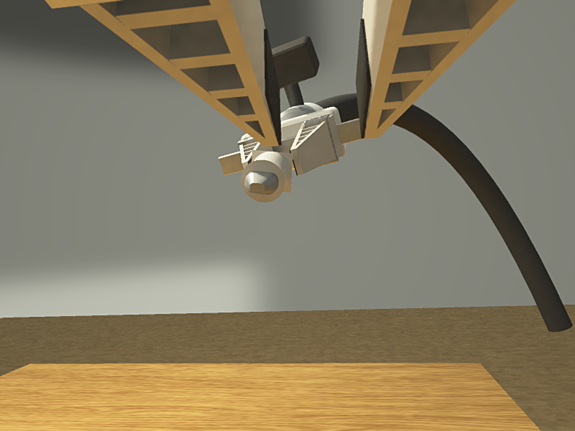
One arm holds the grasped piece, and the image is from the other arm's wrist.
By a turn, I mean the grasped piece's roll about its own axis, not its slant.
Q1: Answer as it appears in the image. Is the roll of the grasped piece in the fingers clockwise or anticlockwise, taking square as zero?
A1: Clockwise
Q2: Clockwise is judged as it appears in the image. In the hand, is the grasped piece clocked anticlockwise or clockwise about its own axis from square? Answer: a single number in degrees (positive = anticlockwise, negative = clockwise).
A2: -20
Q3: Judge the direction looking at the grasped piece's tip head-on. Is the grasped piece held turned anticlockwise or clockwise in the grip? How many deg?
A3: Clockwise, 20°
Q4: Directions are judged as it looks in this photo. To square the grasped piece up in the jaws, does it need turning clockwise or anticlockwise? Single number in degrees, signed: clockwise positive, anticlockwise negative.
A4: -20
